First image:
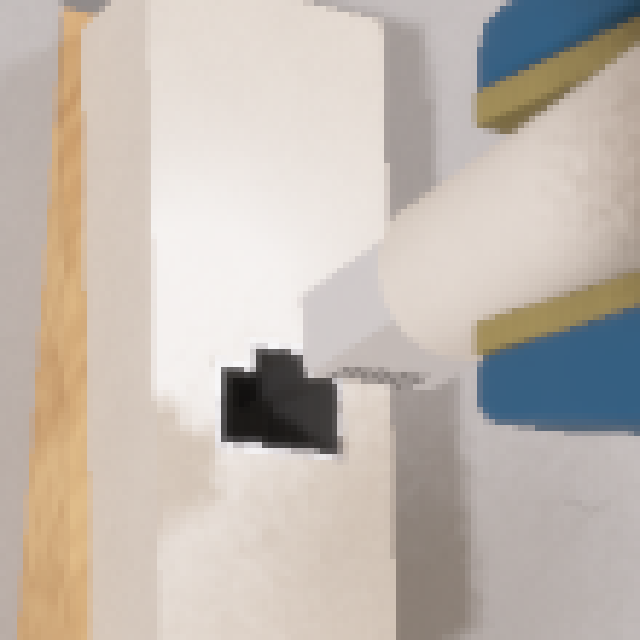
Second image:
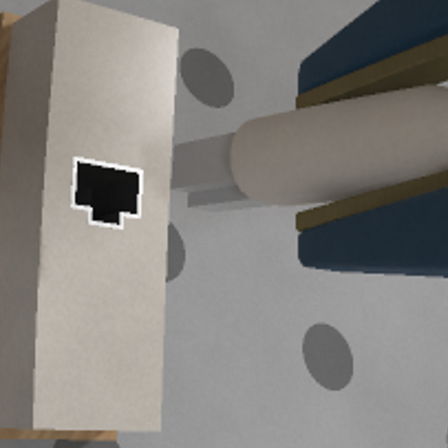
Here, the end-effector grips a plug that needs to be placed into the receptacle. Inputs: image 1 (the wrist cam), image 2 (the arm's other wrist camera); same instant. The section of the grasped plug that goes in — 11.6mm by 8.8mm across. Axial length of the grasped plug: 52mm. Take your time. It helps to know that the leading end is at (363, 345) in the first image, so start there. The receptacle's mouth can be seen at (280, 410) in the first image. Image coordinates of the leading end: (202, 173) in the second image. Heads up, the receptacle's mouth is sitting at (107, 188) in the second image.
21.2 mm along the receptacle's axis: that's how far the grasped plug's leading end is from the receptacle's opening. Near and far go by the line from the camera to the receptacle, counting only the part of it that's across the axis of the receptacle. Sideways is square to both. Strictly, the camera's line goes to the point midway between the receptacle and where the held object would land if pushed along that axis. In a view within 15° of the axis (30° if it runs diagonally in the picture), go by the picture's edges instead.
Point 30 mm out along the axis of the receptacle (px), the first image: (452, 333)
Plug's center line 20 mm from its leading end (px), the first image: (496, 264)
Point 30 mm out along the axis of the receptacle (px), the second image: (223, 154)
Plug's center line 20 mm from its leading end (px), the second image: (294, 159)
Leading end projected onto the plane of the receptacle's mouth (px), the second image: (123, 195)
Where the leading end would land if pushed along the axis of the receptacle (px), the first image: (250, 399)
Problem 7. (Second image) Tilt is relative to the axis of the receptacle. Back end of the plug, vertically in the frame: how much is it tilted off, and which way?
3°, down
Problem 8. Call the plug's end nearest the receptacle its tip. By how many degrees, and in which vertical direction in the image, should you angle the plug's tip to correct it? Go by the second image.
3° down
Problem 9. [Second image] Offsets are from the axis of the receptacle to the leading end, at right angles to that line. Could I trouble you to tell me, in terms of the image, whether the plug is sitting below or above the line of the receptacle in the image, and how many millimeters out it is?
Below, 1.9 mm
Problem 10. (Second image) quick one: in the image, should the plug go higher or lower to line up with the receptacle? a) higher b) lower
a
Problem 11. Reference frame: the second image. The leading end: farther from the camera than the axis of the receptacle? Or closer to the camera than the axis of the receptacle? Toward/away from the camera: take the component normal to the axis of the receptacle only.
Farther
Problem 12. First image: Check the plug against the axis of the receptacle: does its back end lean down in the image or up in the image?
Up
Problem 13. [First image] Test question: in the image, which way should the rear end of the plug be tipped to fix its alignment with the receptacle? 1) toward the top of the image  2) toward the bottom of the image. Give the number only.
2
